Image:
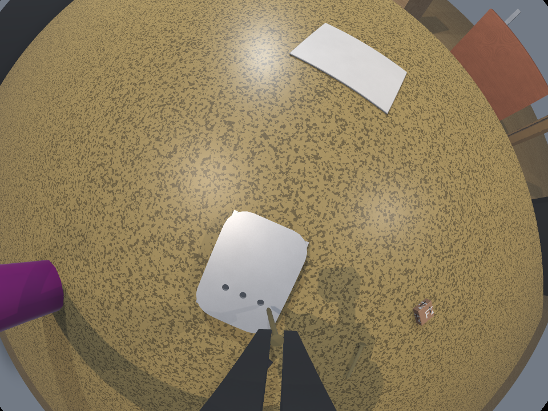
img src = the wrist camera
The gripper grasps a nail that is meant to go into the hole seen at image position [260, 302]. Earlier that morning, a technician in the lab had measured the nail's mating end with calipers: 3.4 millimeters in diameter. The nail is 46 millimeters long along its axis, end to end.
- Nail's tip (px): (268, 307)
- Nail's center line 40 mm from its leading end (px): (275, 335)
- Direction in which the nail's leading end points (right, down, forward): [-0.12, 0.07, 0.99]
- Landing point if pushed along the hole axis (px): (268, 304)
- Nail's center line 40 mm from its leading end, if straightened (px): (268, 333)
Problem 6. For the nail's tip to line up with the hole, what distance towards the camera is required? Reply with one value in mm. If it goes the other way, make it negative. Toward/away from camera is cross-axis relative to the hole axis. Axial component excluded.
0.7
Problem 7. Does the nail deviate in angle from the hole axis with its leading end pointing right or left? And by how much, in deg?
Left, 6°
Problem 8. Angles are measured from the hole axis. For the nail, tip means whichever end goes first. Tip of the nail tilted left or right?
Left
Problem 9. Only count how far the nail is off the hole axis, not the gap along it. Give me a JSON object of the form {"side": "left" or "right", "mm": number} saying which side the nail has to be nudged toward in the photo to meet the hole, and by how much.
{"side": "left", "mm": 5.6}
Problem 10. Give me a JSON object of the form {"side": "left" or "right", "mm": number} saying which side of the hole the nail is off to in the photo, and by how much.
{"side": "right", "mm": 5.6}
